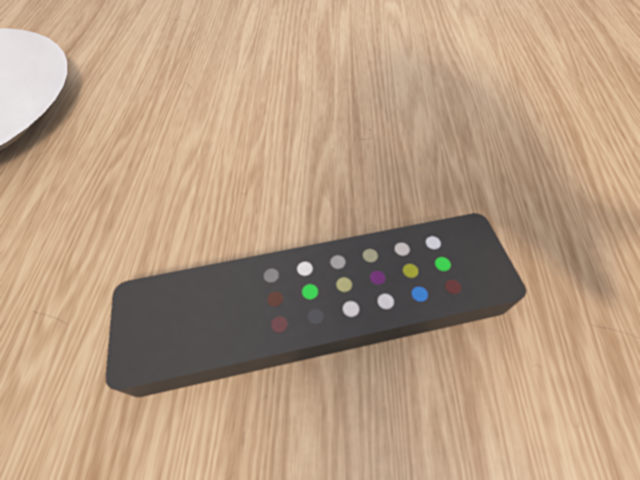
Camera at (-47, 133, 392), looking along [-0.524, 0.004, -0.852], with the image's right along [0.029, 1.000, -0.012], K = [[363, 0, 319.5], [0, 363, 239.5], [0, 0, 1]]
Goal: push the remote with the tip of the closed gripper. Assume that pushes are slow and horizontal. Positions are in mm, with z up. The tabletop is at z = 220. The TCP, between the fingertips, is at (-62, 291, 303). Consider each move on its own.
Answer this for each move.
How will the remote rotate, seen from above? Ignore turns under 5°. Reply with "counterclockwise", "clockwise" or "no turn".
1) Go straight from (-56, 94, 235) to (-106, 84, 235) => clockwise
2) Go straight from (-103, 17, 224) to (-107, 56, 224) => no turn
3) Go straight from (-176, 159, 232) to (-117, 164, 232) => clockwise
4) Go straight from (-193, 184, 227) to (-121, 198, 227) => clockwise
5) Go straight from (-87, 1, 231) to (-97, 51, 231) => no turn
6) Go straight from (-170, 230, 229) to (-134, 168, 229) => clockwise
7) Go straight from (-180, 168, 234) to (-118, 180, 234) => clockwise
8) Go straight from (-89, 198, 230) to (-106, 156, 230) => counterclockwise
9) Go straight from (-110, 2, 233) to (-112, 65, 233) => no turn
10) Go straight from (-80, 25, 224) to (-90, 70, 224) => no turn
